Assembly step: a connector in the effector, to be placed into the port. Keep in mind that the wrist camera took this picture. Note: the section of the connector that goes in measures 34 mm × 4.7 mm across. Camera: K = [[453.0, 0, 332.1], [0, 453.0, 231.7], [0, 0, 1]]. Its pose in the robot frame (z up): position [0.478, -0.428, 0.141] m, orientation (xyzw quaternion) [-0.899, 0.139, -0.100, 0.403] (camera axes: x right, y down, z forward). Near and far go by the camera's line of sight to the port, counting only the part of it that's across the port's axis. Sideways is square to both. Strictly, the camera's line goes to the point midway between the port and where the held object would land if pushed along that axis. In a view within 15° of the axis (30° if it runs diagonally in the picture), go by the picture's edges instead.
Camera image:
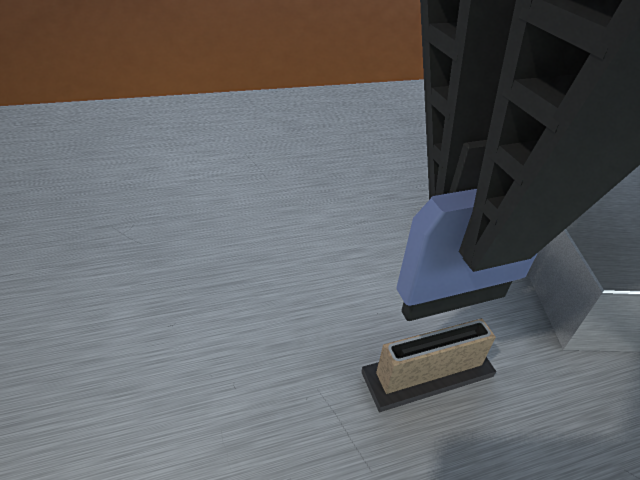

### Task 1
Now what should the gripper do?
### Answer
It's lined up and straight, so slide it straight in.
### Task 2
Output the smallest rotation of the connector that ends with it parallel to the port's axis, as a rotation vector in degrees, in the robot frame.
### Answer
[0, 0, 0]
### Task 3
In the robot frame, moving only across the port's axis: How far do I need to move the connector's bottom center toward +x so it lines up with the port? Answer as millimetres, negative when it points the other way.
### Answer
0.1
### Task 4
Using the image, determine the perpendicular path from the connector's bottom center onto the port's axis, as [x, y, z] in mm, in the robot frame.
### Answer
[0.1, 0.1, 0.0]
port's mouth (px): (440, 340)
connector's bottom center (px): (454, 303)
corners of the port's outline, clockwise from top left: (390, 346), (481, 322), (489, 333), (396, 359)
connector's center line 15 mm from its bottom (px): (467, 268)
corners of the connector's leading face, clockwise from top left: (400, 309), (497, 286), (506, 297), (407, 322)
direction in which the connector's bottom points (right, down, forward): [-0.07, 0.75, 0.66]
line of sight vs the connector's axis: 44 degrees
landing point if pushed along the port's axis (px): (440, 340)
